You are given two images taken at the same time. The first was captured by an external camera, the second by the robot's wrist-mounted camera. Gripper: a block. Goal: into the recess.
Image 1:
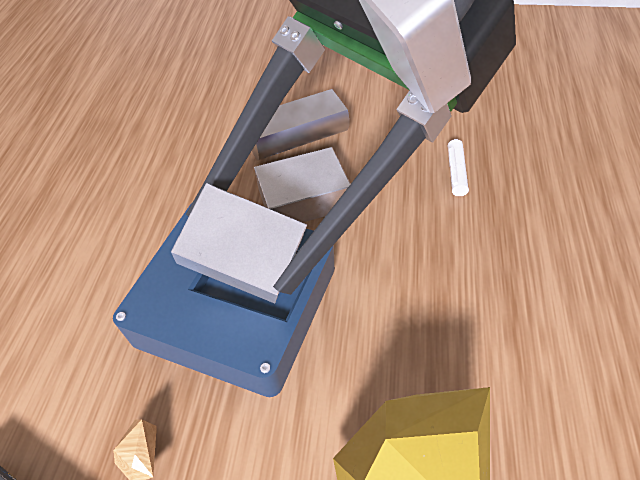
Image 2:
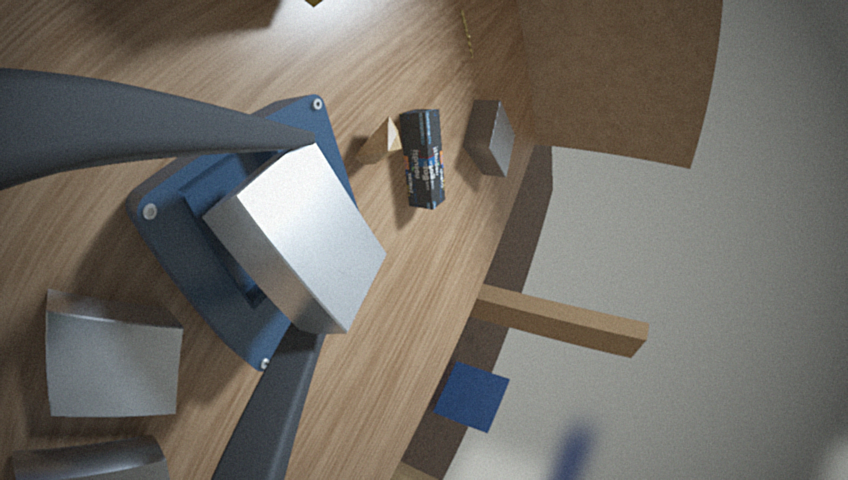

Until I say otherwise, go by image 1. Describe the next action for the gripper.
Tilt the block's tail end 4° left and 22° farther from the camera, pivoting on its leading end. Shift the block 3.4 mm right and 5.1 mm closer to the camera. Then push it straight in.
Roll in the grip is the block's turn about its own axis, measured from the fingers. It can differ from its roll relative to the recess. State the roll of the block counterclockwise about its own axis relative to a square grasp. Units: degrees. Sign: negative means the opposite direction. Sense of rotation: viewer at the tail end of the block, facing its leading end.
22
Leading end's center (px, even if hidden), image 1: x=241, y=250
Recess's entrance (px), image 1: x=253, y=273
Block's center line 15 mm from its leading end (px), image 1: x=241, y=242
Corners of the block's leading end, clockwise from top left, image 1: x=209, y=200, x=301, y=238, x=274, y=302, x=178, y=263
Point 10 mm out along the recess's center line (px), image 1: x=251, y=263
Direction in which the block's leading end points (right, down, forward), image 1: [-0.16, 0.29, 0.95]
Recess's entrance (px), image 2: x=257, y=222
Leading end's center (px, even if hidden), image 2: x=283, y=244
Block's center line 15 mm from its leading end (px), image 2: x=308, y=236
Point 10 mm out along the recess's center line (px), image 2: x=270, y=226
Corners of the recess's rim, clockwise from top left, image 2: x=183, y=191, x=267, y=135, x=314, y=245, x=254, y=304
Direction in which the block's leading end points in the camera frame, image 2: [-0.86, 0.20, 0.47]
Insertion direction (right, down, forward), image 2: [-0.86, -0.19, 0.48]
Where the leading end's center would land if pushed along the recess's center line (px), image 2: x=260, y=236
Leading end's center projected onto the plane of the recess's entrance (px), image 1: x=246, y=267
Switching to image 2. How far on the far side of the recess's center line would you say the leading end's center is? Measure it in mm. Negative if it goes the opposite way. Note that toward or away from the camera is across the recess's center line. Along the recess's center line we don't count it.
3.4
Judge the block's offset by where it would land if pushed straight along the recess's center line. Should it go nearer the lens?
Yes
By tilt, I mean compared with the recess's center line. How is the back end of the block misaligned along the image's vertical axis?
Tilted up
